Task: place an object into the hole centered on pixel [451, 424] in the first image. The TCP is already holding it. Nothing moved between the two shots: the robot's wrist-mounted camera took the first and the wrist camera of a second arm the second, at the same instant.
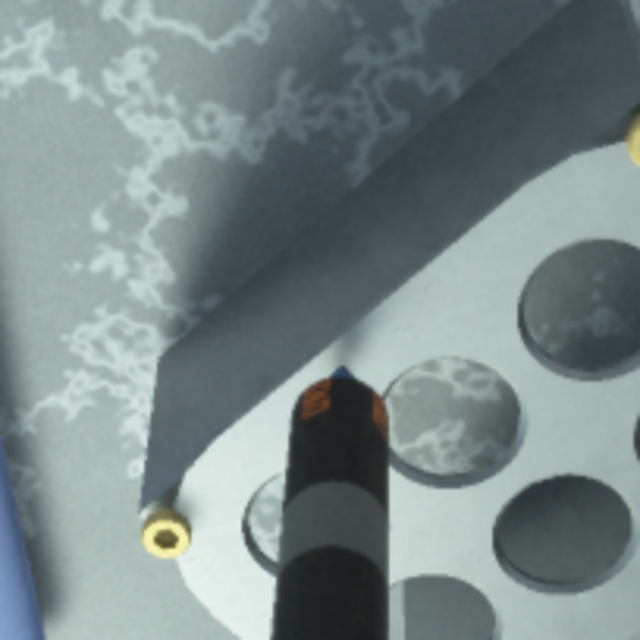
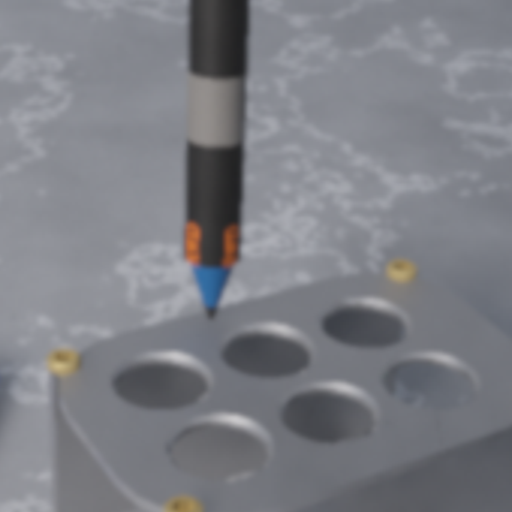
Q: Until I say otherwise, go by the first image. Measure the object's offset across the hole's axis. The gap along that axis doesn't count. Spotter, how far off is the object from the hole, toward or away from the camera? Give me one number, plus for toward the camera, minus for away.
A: +8.8 mm
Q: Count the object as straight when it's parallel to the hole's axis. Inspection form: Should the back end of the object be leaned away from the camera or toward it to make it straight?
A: The back end should be leaned 6° away from the camera.
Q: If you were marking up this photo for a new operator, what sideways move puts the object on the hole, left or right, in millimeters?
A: Right, 13.2 mm
